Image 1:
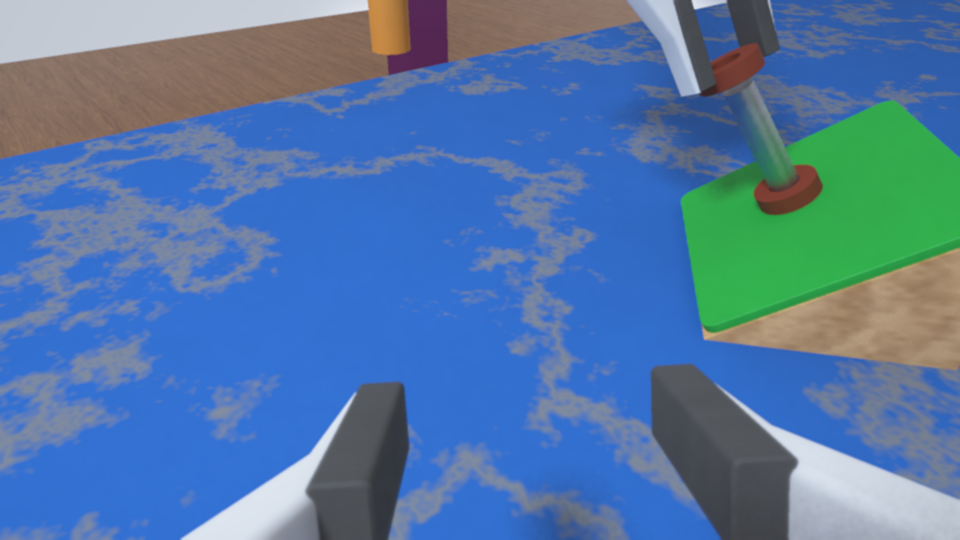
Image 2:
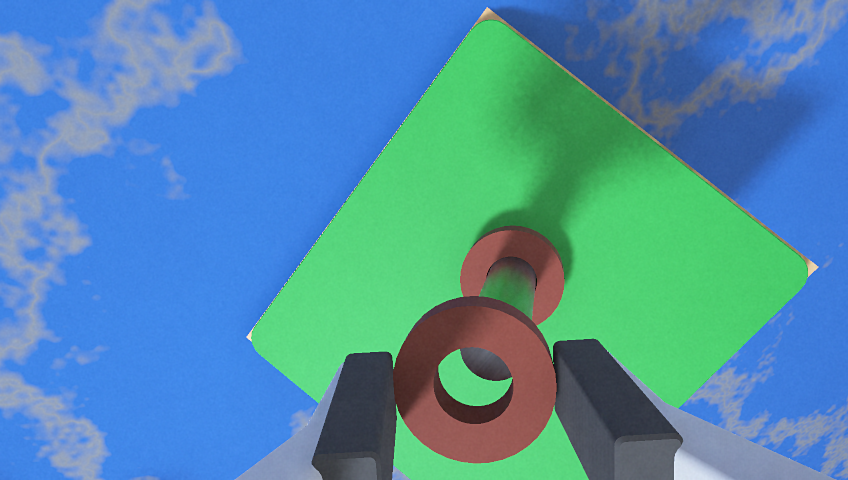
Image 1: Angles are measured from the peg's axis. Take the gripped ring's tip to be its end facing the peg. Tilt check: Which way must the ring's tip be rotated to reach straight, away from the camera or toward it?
The tip must be rotated 5° away from the camera.
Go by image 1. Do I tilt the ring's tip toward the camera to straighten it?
No.
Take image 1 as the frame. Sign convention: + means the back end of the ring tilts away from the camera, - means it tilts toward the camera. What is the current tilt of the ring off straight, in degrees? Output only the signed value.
+5
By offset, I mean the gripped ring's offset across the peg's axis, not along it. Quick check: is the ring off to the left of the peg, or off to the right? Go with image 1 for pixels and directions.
It's off to the left.
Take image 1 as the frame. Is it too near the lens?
Yes
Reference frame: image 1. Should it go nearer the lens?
No
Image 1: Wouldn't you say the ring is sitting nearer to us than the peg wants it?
Yes
